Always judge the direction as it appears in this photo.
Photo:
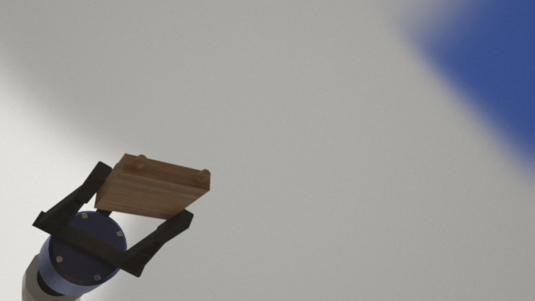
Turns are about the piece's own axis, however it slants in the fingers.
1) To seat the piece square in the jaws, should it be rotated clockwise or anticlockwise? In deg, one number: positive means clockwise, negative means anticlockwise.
19
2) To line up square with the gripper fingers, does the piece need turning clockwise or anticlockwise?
clockwise
